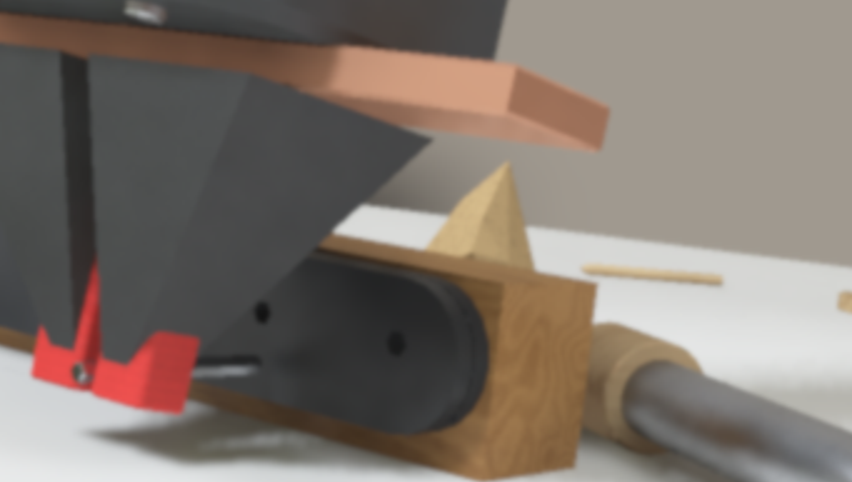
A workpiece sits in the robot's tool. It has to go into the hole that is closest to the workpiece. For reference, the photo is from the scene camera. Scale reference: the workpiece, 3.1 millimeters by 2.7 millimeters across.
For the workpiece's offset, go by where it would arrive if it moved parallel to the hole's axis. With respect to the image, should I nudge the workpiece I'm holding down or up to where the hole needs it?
up
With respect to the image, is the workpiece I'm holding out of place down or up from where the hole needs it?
down
